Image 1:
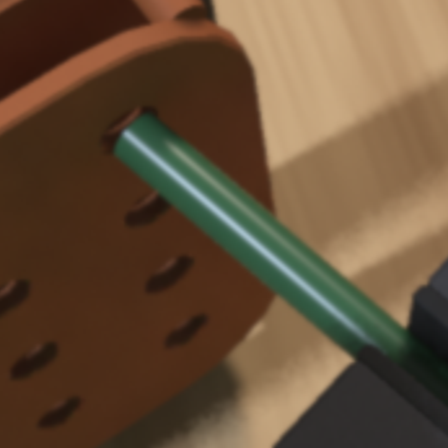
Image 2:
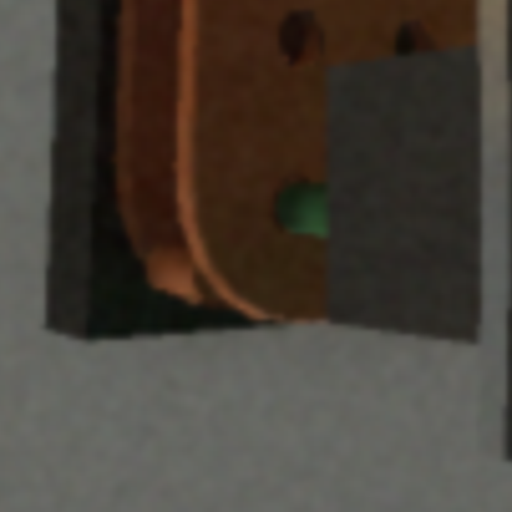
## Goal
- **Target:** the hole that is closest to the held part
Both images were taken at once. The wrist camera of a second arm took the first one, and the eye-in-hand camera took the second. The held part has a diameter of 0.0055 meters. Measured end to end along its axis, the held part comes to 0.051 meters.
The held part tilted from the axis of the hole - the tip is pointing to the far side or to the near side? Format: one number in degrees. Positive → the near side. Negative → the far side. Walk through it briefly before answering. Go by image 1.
If it were straight, the held part would be seen about 64° from end-on
It's seen about 71° from end-on
Its back end leans 71 - 64 = 7° to the far side, so its tip points to the near side
Answer: +7
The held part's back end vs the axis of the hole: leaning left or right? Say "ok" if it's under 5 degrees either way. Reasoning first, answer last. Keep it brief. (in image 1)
Tip at (134, 134)
30 mm back along its center line: (367, 333)
If it were straight, that would be at (311, 371)
The difference has a component of 68.3 px right
At about 10.81 px/mm, that's 68.3 / 10.81 = 6.3 mm
Its back end leans asin(6.3 / 30) = 12° that way, so its tip points left
Answer: right
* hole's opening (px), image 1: (128, 130)
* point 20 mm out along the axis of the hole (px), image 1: (243, 285)
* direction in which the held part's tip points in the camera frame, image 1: [-0.75, -0.63, 0.19]
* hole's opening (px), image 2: (294, 205)
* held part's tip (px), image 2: (298, 207)
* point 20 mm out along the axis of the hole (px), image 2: (431, 224)
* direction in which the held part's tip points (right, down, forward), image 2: [-0.27, 0.00, 0.96]
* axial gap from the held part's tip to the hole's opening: 0.8 mm
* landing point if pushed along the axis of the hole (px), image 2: (293, 207)
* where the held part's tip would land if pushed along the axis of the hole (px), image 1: (129, 128)
